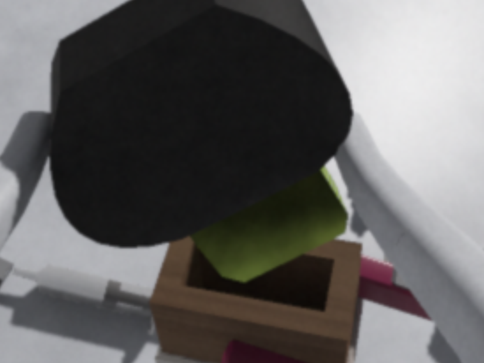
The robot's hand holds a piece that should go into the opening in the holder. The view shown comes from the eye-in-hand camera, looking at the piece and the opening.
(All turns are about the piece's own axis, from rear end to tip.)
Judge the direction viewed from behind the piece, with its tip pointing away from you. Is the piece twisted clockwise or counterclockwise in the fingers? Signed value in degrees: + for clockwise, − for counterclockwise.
-8.6

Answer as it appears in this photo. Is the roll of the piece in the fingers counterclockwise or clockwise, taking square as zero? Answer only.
Counterclockwise

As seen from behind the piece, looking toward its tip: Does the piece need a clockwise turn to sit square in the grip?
Yes

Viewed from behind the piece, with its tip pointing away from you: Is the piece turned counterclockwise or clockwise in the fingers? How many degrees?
Counterclockwise, 8.6 deg
